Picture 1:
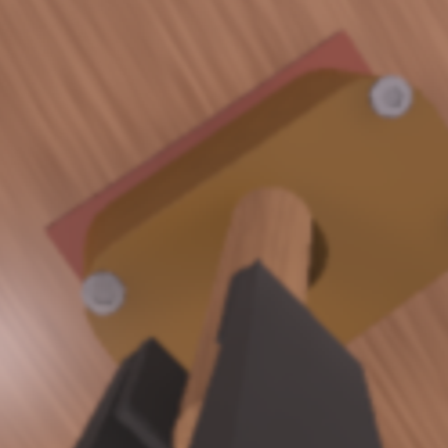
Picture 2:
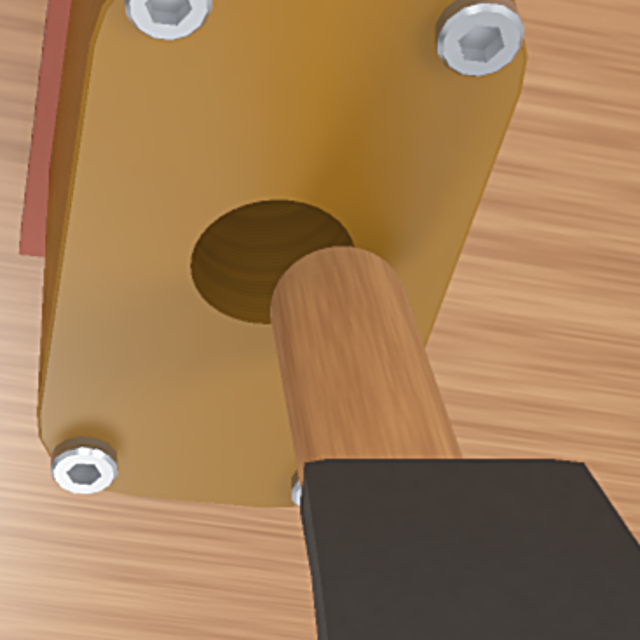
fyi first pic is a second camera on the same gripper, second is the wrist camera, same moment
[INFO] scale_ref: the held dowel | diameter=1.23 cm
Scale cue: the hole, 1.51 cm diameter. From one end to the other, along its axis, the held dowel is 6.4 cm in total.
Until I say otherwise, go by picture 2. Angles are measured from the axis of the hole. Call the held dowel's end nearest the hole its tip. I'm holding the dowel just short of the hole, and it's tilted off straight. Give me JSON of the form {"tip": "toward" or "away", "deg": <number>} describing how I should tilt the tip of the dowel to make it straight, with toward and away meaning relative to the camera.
{"tip": "toward", "deg": 18}

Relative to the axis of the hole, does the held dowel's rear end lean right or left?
Right

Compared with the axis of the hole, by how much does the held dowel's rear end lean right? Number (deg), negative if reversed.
3

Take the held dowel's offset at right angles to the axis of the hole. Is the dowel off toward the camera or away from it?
away

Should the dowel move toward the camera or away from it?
toward
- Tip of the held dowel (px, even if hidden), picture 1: (272, 220)
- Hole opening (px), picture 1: (282, 253)
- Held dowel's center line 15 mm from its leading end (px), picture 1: (265, 259)
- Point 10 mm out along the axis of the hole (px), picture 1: (294, 267)
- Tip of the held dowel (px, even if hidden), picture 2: (336, 303)
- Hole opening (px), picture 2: (272, 264)
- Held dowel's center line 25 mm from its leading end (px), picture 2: (371, 438)
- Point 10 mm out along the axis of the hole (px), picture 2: (279, 340)
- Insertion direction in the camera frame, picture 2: [0.00, -0.73, 0.68]
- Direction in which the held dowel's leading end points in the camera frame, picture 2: [0.00, -0.49, 0.87]
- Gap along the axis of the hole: 2.6 mm
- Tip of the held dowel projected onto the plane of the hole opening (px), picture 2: (334, 284)
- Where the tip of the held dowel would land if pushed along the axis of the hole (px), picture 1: (269, 218)

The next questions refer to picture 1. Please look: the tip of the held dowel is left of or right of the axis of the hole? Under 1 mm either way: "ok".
Left

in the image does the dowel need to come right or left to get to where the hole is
right
